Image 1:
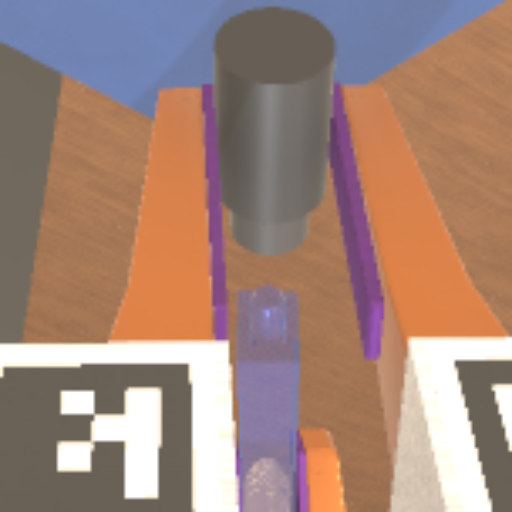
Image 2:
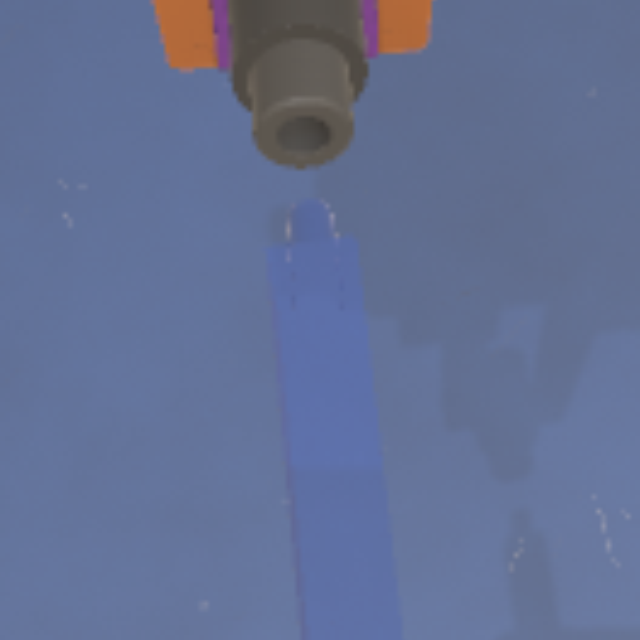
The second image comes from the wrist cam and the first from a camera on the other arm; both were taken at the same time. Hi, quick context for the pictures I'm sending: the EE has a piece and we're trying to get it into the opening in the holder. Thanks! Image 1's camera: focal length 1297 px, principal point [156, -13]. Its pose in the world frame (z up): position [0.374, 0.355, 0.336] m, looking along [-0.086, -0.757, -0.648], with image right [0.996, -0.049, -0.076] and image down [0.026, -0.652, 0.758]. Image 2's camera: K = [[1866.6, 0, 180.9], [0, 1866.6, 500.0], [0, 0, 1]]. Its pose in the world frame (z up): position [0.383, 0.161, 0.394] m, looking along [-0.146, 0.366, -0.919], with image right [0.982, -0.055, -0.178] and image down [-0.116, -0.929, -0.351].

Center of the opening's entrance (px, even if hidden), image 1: [268, 228]
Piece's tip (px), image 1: [267, 297]
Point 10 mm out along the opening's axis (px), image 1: [266, 293]
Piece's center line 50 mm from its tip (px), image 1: [267, 504]
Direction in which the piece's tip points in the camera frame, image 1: [-0.06, -0.71, -0.70]
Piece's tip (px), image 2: [309, 210]
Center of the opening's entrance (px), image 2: [303, 136]
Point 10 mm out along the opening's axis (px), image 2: [310, 234]
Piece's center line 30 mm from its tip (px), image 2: [347, 580]
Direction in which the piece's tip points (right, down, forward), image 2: [-0.06, -0.90, 0.44]
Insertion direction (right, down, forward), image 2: [-0.02, -0.83, 0.55]
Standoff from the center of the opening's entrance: 8.9 mm
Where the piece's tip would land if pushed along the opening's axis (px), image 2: [302, 123]
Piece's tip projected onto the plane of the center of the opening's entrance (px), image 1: [269, 239]
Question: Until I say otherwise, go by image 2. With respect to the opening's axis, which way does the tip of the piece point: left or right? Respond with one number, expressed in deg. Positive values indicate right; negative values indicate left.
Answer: -2
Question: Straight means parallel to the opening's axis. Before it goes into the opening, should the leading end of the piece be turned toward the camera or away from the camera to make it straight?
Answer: away
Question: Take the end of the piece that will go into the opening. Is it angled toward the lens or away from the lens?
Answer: Toward the lens
